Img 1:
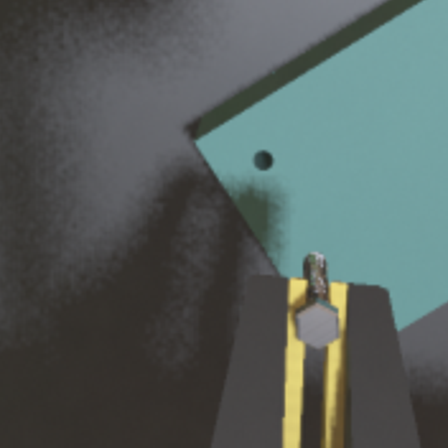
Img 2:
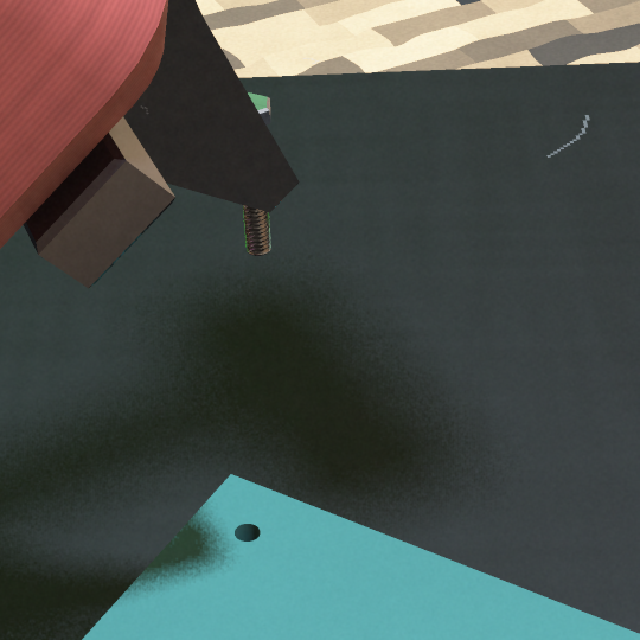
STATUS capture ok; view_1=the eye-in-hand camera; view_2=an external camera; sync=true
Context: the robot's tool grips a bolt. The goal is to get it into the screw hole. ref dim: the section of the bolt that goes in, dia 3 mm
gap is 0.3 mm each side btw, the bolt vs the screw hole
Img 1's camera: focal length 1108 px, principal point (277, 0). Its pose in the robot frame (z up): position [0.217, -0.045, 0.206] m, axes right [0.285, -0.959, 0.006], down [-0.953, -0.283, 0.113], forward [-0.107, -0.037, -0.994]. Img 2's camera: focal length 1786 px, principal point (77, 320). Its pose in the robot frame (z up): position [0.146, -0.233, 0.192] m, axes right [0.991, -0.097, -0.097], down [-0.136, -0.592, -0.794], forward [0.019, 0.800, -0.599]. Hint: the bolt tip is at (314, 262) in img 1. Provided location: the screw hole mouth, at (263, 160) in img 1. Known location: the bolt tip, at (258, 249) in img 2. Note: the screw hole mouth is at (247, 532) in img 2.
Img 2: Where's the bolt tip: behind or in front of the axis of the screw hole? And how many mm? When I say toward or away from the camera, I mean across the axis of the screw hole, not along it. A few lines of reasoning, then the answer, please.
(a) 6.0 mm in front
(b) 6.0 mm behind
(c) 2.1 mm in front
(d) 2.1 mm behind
Img 2: tip at (258, 249), screw hole at (247, 532)
Img 1: tip at (314, 262), screw hole at (263, 160)
Let g be the gap along the axis, d the offset away from img 2's camera, and s the offset to the right in img 2
s ≈ 3.2 mm
In img 2 it looks 32.6 mm out along the axis: 0.72 g + 0.7 d - 0.01 s = 32.6
In img 1 it looks 6.8 mm across the axis (right is positive): -0.92 d + 0.39 s = 6.8
Solving: g = 51.2 mm, d = -6.0 mm
So: a
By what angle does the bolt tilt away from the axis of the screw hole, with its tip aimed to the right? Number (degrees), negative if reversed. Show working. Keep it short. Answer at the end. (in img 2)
Tip at (258, 249)
10 mm back along its center line: (253, 176)
If it were straight, that would be at (255, 177)
The difference has a component of 1.9 px to the left
At about 8.9 px/mm, that's 1.9 / 8.9 = 0.2 mm
Its tail end leans asin(0.2 / 10) = 1° that way, so its tip points to the right
So: 1
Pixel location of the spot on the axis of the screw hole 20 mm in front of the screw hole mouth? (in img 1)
(262, 194)
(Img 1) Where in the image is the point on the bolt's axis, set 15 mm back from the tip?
(317, 311)
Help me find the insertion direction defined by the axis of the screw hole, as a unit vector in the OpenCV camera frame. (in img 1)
[-0.01, -0.11, 0.99]
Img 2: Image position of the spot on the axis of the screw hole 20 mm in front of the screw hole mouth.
(241, 421)
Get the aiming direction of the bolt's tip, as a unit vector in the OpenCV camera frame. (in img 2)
[0.12, 0.80, 0.59]
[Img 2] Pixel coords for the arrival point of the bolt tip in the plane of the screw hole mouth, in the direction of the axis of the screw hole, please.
(272, 563)
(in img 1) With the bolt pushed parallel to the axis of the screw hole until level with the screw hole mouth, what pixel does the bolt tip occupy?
(303, 158)
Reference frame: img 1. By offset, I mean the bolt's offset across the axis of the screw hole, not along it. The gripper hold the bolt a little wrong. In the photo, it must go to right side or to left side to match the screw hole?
Left side
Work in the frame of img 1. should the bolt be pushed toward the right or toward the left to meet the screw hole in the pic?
toward the left
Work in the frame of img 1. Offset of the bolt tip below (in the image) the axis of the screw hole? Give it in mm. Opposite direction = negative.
-0.4
